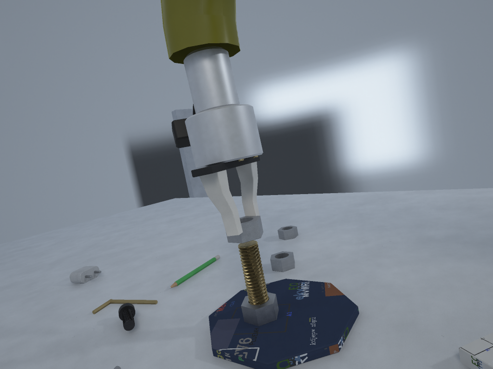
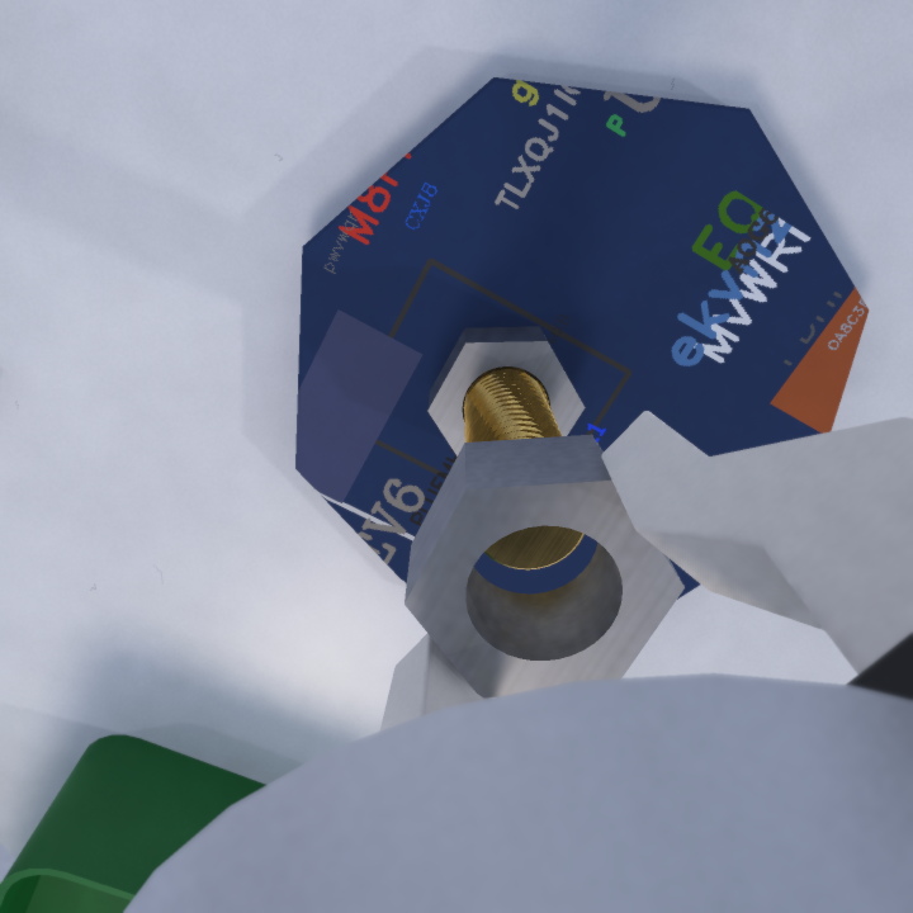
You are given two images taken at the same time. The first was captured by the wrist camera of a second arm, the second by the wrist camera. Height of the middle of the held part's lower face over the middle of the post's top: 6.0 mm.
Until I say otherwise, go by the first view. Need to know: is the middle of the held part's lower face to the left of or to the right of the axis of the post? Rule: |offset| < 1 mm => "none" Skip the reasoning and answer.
none
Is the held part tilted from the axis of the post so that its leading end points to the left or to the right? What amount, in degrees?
0.0°
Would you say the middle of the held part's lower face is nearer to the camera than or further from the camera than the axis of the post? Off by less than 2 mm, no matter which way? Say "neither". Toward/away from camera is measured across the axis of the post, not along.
neither
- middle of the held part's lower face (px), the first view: [246, 237]
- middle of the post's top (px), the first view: [247, 243]
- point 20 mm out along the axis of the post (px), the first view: [243, 223]
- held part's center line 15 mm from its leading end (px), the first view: [243, 222]
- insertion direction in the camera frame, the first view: [0.19, 0.98, 0.10]
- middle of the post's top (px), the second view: [529, 519]
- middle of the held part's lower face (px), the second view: [531, 535]
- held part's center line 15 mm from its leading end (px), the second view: [542, 587]
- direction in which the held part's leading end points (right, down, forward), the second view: [0.00, -0.37, 0.93]
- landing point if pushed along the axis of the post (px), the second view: [527, 518]
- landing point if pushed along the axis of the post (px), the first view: [247, 243]
